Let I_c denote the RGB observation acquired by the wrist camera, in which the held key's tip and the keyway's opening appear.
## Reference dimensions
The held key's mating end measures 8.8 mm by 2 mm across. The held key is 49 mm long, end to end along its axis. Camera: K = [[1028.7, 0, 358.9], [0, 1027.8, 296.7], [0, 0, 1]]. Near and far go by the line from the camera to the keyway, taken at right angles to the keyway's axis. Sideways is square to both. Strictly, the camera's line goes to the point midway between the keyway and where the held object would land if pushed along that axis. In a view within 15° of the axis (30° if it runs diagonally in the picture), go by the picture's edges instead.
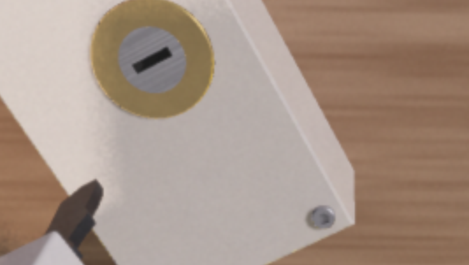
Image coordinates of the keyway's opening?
(152, 60)
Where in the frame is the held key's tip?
(93, 186)
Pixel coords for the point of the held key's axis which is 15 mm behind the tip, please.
(68, 238)
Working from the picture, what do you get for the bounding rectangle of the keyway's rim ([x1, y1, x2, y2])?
[131, 45, 173, 74]
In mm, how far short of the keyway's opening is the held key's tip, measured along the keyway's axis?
78.6 mm
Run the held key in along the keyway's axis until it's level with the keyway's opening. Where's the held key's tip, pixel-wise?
(172, 49)
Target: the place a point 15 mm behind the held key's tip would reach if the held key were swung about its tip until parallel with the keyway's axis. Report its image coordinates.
(69, 228)
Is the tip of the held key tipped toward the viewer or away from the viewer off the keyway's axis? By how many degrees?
Toward, 6 degrees
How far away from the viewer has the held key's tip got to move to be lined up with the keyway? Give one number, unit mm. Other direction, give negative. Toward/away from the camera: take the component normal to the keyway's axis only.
4.6
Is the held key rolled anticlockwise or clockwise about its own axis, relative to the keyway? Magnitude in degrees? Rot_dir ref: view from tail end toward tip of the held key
Anticlockwise, 1 degree
